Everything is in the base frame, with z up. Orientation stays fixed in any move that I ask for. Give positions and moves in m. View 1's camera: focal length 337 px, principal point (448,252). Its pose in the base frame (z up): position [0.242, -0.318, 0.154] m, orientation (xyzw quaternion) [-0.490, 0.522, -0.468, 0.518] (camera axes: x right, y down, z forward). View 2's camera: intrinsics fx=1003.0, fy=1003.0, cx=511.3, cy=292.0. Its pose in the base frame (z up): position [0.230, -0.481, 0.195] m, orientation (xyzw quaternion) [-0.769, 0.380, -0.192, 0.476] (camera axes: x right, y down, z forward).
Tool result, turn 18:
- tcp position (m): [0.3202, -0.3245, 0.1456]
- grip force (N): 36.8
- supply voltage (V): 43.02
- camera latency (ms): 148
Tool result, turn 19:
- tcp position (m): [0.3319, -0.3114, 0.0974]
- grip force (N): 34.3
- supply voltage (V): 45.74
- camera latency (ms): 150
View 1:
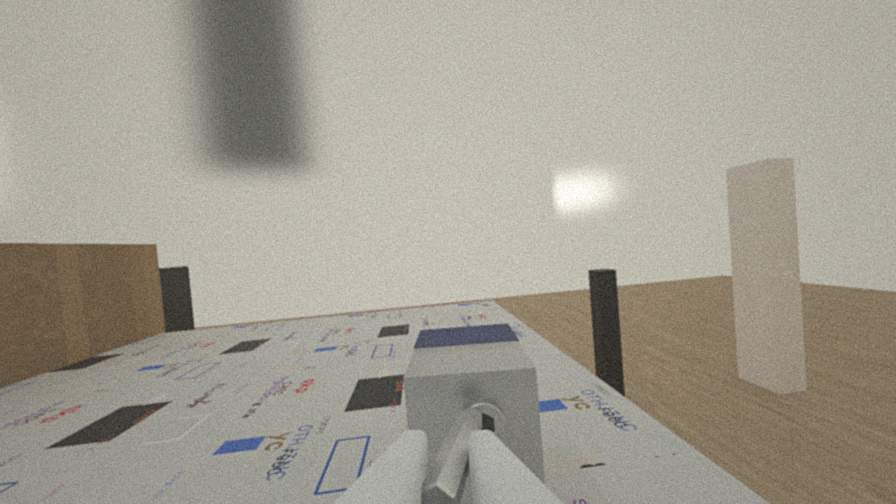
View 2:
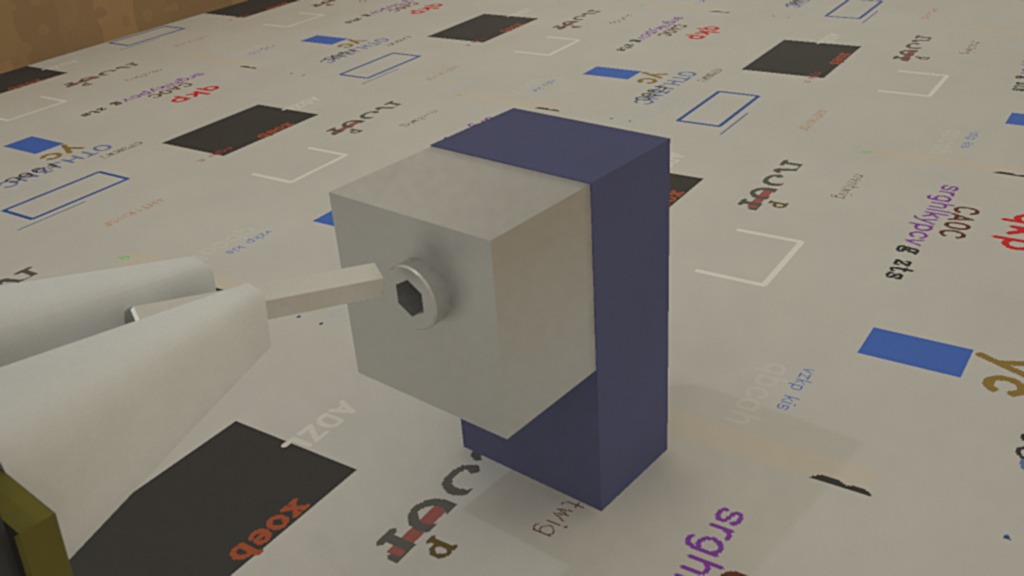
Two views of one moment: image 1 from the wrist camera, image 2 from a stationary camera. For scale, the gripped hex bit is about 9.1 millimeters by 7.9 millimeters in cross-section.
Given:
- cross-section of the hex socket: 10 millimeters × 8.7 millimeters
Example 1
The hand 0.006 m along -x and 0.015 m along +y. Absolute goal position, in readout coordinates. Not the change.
[0.3259, -0.2964, 0.0974]

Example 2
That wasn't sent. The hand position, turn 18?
[0.3202, -0.3245, 0.1456]

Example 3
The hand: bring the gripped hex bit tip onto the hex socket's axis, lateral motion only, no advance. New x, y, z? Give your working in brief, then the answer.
Now at [0.3319, -0.3114, 0.0974]
Move by [0.0000, -0.0045, -0.0062]
x: 0.3319 + 0.0000 = 0.3319
y: -0.3114 - 0.0045 = -0.3159
z: 0.0974 - 0.0062 = 0.0912
Answer: [0.3319, -0.3159, 0.0912]
